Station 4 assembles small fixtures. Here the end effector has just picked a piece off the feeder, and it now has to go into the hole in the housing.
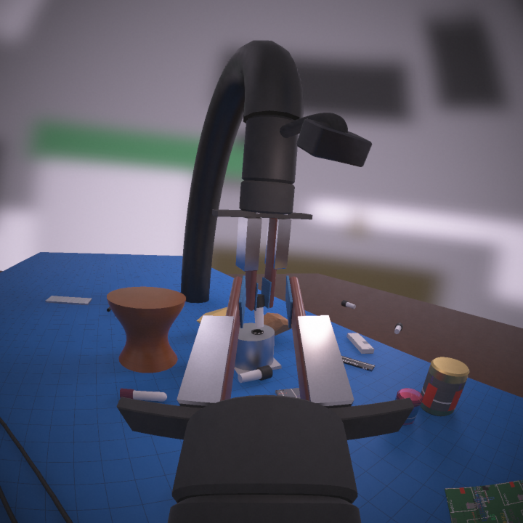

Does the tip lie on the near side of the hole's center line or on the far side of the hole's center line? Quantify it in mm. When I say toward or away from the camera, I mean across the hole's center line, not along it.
Unclear from this view: somewhere between 4 mm to the near side and 10 mm to the far side. I'd look again from closer, or from another side.

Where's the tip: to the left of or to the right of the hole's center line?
right

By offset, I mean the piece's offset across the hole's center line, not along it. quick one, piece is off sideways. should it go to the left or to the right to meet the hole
to the left
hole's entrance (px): x=257, y=331
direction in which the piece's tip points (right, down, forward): [0.06, 1.00, 0.02]
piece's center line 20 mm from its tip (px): x=258, y=310
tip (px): x=259, y=326

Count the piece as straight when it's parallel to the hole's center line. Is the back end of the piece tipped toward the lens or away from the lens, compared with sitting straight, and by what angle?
Away from the lens, 7°
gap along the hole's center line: 6 mm
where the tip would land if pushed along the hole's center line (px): x=259, y=331
